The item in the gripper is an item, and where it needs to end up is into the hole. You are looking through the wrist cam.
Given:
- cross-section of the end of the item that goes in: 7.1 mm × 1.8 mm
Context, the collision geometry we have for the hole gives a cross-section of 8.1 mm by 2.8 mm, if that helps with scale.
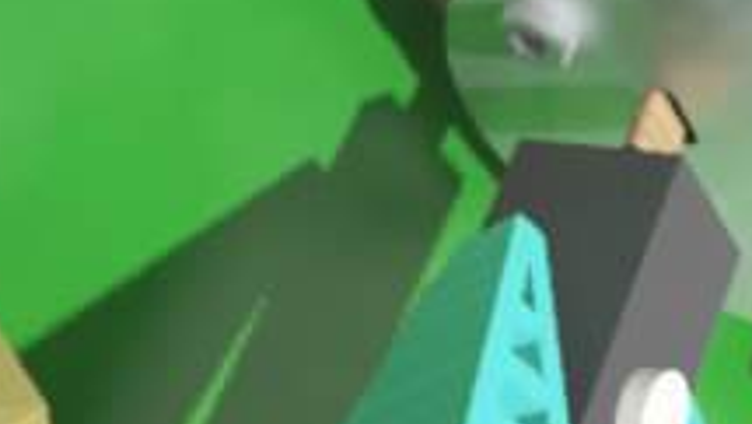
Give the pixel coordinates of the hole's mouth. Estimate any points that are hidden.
(673, 117)

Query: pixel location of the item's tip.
(665, 112)

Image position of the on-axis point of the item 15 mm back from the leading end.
(608, 261)

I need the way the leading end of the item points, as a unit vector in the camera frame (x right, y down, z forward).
[0.33, -0.89, 0.32]

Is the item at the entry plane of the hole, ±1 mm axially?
yes

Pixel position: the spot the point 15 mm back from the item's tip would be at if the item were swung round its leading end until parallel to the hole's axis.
(601, 257)

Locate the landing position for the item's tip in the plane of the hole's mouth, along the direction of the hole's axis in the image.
(667, 106)

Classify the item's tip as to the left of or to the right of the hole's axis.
left

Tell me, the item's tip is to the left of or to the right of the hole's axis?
left

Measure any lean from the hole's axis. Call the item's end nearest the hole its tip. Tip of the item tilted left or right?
Left

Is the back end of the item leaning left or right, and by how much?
Right, 2.5°

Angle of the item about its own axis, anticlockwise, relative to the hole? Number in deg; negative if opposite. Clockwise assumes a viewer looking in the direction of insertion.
-0.3

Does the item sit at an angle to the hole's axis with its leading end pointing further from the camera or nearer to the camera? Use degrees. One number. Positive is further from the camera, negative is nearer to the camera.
-1.1

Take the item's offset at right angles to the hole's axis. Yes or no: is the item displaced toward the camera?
Yes

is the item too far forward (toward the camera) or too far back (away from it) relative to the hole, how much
too far forward, 1.3 mm

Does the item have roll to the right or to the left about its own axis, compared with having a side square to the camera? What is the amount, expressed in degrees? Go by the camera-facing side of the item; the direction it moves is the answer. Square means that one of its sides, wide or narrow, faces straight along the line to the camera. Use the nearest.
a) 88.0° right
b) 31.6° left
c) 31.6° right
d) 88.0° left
b
